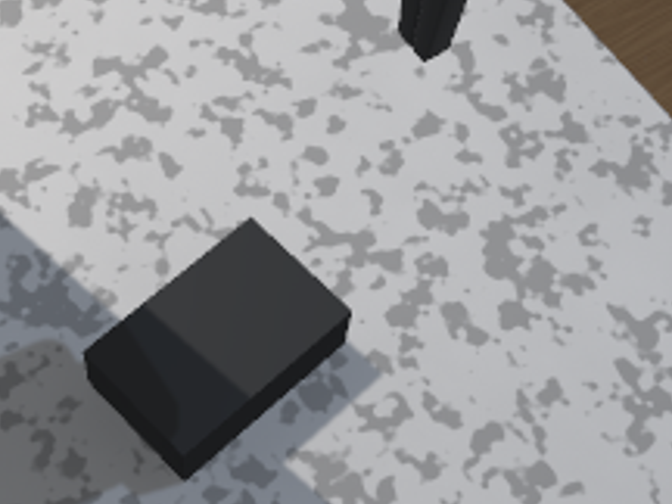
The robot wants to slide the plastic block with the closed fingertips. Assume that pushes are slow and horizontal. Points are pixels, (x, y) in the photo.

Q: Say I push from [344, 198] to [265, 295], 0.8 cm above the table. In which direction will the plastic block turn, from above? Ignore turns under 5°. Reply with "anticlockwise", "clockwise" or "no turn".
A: no turn
